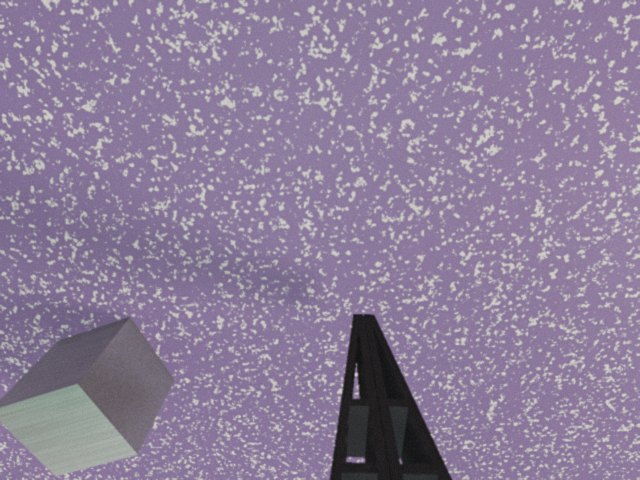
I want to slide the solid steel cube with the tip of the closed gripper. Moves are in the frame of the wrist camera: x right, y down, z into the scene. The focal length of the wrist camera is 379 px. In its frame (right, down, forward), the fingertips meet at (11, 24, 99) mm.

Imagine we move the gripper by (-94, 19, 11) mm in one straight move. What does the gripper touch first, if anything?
The solid steel cube
